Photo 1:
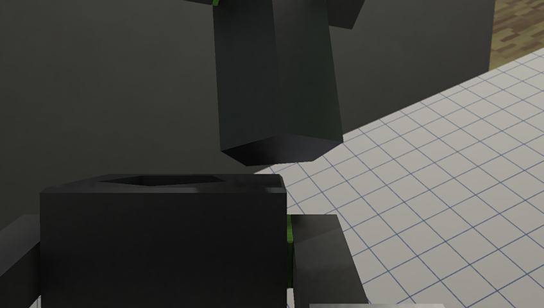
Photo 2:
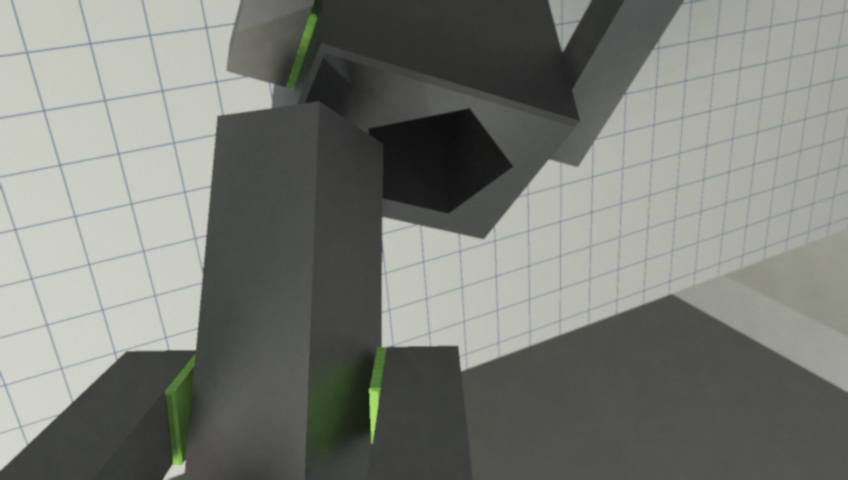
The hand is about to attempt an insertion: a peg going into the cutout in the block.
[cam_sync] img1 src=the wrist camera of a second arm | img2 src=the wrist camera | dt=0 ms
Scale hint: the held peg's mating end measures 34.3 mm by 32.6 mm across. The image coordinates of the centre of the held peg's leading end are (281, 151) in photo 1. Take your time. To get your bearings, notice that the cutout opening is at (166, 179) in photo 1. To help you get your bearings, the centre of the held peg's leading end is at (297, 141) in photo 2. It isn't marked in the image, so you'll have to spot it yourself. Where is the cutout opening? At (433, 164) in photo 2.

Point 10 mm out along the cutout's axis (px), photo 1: (166, 146)
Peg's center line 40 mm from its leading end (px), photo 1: (270, 27)
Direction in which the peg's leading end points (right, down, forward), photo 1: [0.08, 0.96, -0.27]
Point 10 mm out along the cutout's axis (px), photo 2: (436, 196)
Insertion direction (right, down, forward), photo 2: [-0.06, -0.80, 0.60]
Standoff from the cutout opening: 8.4 mm
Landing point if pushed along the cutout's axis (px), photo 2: (299, 113)
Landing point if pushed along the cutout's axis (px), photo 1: (281, 181)

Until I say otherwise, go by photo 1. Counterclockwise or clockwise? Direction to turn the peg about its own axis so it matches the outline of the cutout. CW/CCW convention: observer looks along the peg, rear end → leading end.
Clockwise

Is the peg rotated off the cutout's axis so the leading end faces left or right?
Right

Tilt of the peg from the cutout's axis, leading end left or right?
Right

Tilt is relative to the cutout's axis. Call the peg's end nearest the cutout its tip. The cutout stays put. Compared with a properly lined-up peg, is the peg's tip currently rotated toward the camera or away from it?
The tip is rotated 17° toward the camera.

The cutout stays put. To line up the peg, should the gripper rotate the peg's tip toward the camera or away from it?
Rotate the tip 17° away from the camera.

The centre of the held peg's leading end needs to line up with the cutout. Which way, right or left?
Left

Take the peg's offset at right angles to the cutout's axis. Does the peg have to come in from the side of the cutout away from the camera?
No
